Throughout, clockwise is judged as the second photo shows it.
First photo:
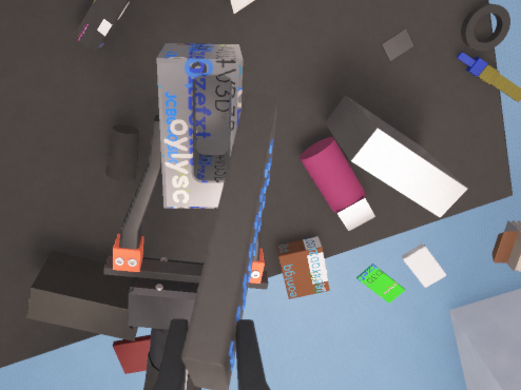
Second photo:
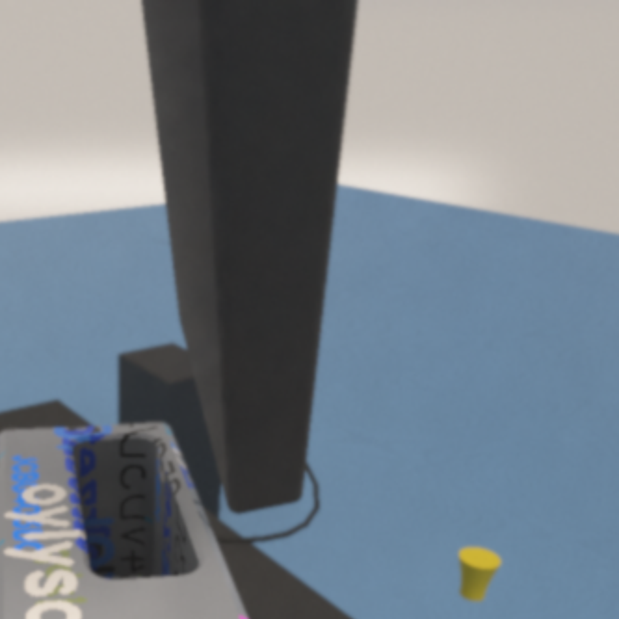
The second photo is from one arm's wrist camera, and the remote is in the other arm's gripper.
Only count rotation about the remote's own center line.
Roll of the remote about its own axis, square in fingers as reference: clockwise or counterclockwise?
counterclockwise
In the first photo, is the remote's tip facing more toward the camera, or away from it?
away
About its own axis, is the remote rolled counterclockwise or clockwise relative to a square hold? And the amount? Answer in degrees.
3° counterclockwise
